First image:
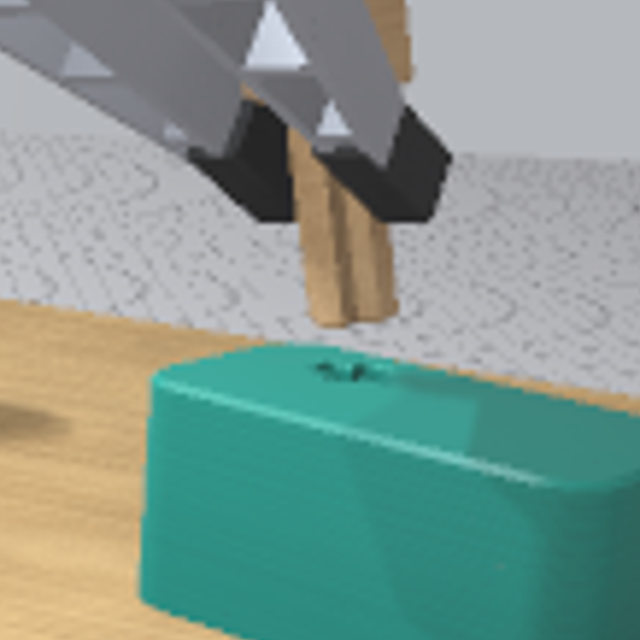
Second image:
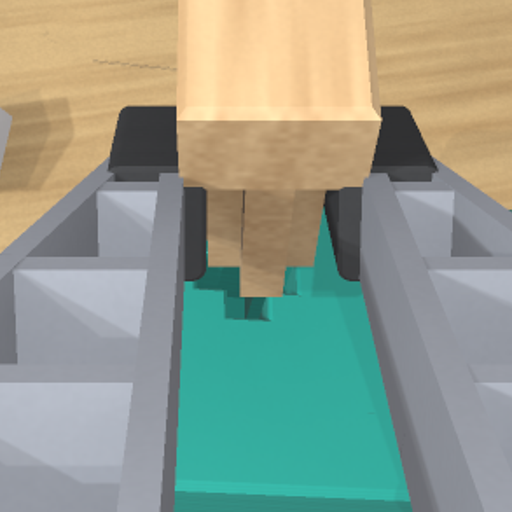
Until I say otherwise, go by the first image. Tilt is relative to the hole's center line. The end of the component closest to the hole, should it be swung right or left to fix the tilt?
It should be swung left.

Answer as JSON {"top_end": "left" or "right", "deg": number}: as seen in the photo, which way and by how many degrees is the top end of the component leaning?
{"top_end": "left", "deg": 11}

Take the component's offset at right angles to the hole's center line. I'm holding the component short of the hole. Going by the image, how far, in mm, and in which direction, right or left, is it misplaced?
1 mm, left

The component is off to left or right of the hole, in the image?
Left

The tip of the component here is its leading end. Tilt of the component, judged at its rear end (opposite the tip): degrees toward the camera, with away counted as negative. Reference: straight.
2°

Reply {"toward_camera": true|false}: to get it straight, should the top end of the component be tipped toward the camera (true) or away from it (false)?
{"toward_camera": false}

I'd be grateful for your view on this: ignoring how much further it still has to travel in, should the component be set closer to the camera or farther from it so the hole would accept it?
farther

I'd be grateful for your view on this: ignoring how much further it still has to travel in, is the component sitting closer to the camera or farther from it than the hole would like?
closer

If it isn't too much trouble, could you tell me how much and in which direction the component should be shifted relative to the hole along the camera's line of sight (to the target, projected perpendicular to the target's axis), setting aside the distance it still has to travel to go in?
2 mm away from the camera
